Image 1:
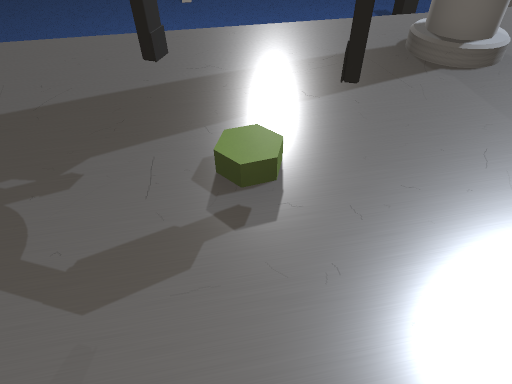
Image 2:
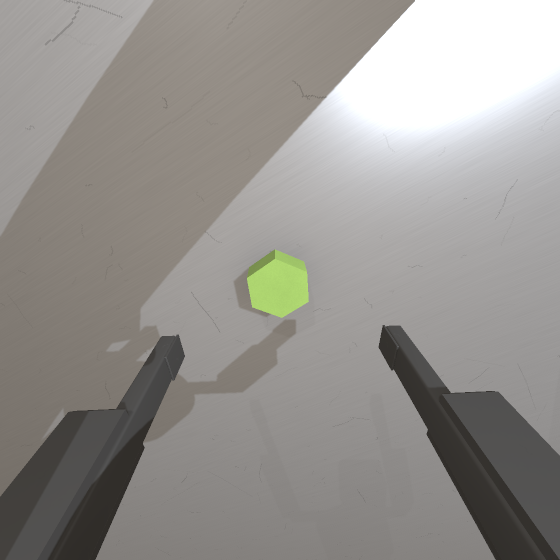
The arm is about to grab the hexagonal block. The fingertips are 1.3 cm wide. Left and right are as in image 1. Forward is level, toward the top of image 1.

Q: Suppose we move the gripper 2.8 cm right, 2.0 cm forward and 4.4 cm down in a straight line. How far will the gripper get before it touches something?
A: All the way
